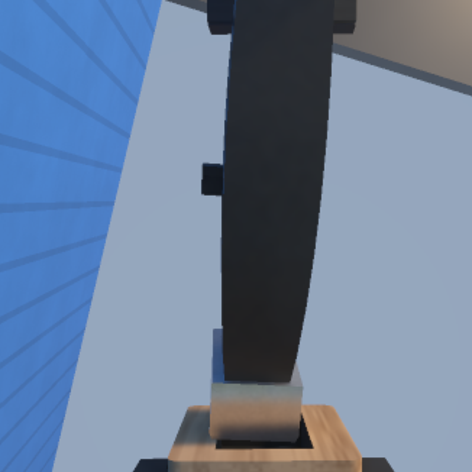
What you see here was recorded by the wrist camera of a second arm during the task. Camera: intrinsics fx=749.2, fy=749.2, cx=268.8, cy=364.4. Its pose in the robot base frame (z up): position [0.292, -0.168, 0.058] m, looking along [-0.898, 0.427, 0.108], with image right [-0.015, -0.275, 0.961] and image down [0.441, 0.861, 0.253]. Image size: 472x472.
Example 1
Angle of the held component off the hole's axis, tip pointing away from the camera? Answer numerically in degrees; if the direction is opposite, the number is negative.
12
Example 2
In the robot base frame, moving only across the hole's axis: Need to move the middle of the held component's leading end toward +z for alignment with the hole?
yes
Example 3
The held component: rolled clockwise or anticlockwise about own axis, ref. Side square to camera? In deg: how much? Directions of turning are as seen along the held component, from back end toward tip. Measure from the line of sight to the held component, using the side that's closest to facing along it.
4° anticlockwise
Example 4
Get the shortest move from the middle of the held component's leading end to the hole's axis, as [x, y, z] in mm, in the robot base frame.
[1.6, -1.1, 1.9]
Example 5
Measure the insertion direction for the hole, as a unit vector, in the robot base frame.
[0.31, 0.91, 0.26]
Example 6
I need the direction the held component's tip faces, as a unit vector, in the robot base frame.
[0.10, 0.97, 0.21]
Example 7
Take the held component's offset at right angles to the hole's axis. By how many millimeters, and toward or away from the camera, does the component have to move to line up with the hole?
1.7 mm toward the camera.
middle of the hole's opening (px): [262, 428]
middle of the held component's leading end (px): [250, 407]
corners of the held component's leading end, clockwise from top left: [212, 378], [282, 381], [295, 442], [211, 439]
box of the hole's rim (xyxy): [215, 411, 314, 449]
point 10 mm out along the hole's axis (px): [262, 369]
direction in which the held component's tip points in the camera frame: [-0.07, 0.93, 0.35]
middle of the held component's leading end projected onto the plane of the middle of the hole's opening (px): [250, 426]
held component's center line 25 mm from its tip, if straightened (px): [250, 258]
